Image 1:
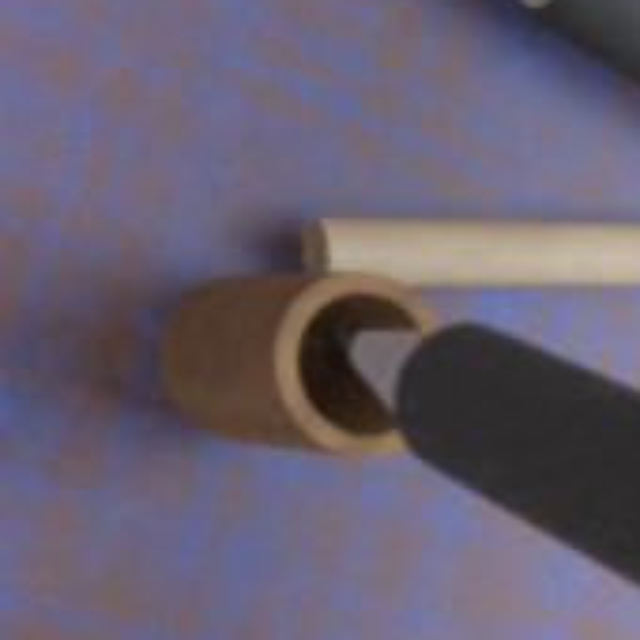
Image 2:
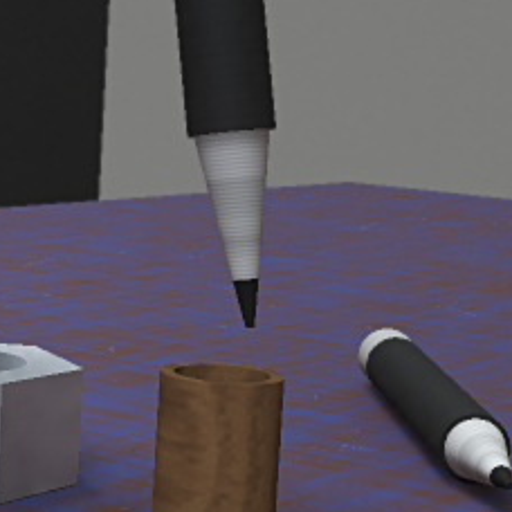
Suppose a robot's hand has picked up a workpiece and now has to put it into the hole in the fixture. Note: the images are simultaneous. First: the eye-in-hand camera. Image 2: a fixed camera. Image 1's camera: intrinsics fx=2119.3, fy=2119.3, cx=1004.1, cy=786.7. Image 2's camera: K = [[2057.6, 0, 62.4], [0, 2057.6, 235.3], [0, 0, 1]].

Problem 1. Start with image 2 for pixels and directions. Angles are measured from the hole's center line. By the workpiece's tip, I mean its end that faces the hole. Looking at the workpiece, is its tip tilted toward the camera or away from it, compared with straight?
toward

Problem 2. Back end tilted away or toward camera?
away

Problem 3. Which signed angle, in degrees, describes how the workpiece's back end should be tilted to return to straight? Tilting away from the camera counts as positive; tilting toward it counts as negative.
-5°

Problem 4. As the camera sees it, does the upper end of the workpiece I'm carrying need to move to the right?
Yes

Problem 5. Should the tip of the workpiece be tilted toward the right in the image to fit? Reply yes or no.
no

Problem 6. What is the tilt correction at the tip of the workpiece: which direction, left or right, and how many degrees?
Left, 9°

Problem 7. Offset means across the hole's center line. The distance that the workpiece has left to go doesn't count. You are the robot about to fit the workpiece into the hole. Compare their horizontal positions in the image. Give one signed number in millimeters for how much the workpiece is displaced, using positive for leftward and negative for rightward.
-4 mm

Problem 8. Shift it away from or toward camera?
Toward

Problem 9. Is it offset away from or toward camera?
Away

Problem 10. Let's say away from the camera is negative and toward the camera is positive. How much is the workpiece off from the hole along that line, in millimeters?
-4 mm
